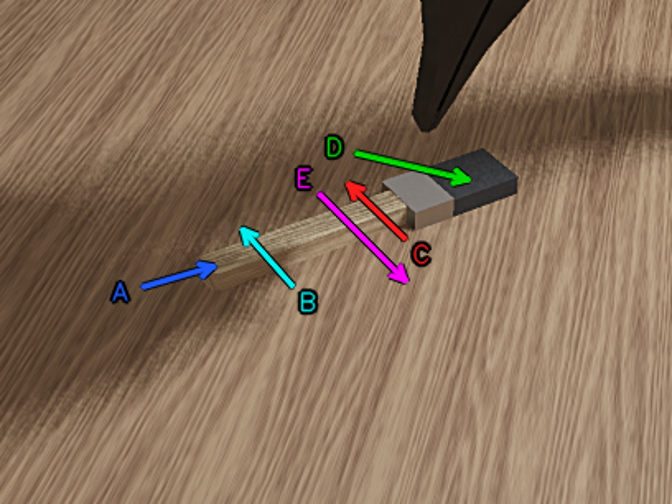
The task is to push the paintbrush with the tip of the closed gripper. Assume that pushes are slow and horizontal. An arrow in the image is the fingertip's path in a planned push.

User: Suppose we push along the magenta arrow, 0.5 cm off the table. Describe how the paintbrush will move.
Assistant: It slides, and turns counterclockwise by about 45° (seen from above).
